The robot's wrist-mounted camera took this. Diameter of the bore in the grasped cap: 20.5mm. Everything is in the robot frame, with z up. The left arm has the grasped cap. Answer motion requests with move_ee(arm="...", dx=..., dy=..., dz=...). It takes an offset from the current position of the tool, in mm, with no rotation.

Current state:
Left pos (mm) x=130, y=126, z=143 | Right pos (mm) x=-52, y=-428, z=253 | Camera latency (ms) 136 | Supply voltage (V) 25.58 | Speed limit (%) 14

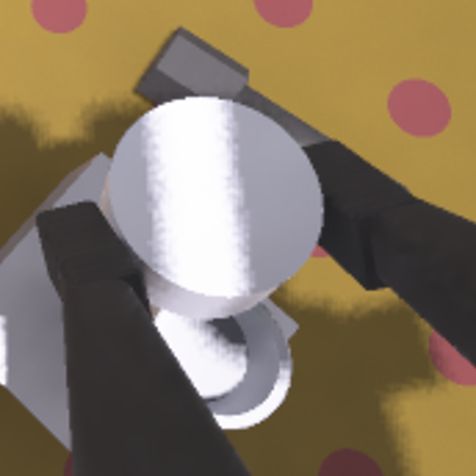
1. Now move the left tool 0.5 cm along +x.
move_ee(arm="left", dx=5, dy=0, dz=0)
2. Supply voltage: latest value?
25.58 V
